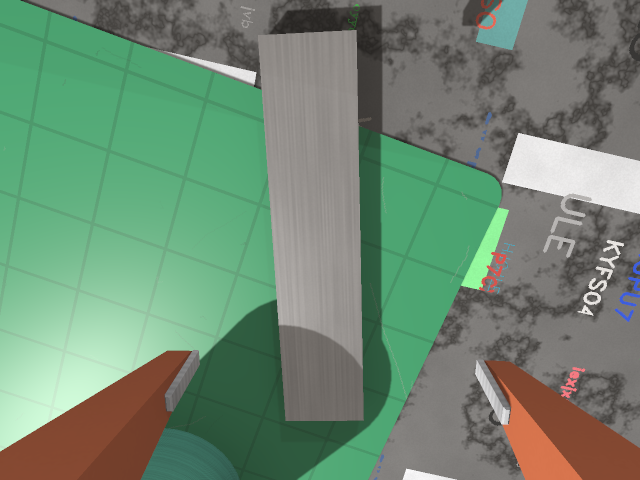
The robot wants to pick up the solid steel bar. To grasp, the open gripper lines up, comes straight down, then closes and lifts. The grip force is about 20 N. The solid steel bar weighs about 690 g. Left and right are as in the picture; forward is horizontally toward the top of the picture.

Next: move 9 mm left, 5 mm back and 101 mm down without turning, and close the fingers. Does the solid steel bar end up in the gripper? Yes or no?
Yes

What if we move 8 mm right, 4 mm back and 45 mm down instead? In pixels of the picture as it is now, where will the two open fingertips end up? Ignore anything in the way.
(263, 299) and (459, 305)

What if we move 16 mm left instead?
(136, 355) and (409, 364)

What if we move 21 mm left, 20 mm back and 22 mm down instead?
(158, 376) and (376, 384)

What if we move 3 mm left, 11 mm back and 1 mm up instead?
(189, 399) and (459, 409)

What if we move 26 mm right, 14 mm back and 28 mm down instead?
(312, 351) and (530, 358)

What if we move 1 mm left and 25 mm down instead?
(220, 313) and (446, 320)

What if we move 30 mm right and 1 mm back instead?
(323, 363) and (605, 373)
